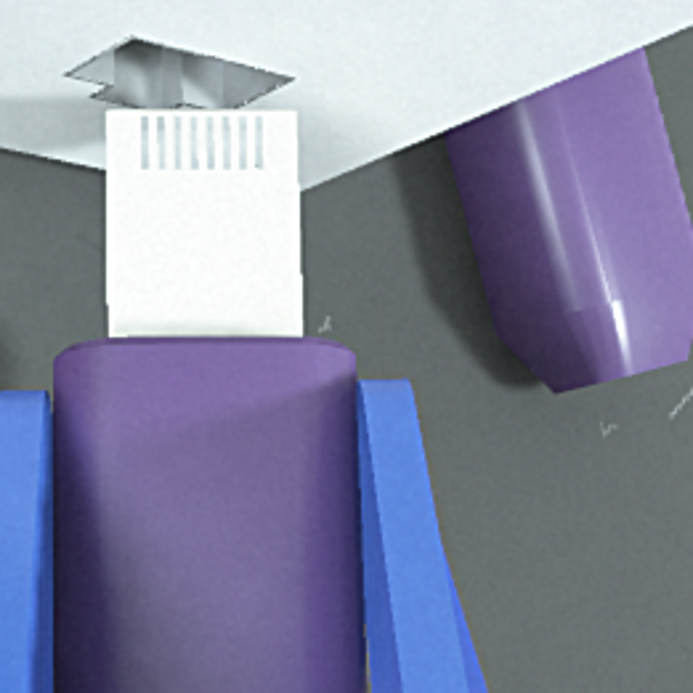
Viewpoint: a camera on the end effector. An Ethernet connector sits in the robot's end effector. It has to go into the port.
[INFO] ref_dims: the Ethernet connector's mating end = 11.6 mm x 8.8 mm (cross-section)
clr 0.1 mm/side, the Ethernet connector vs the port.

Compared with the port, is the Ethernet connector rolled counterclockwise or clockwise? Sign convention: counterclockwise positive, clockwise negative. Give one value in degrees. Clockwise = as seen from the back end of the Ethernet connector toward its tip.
+34.2
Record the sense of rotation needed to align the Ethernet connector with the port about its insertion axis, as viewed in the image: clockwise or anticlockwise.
clockwise
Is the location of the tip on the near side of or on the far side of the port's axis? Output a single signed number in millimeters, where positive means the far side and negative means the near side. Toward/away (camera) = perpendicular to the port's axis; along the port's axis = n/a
+2.9
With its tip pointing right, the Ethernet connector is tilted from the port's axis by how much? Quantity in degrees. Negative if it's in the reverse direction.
+0.7
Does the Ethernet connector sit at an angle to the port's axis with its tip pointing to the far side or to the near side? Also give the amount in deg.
near side, 0.5 degrees
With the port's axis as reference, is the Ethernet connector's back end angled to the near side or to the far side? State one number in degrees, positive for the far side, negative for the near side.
+0.5
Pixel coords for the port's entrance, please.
(181, 76)
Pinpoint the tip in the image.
(199, 126)
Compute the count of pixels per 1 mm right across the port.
16.2
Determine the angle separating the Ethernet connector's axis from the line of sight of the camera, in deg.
70.3 degrees
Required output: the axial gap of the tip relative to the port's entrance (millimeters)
2.2 mm
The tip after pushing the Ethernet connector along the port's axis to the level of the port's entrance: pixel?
(198, 92)
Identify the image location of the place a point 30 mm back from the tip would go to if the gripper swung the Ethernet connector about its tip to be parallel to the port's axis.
(213, 602)
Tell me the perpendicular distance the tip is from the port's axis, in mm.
3.1 mm
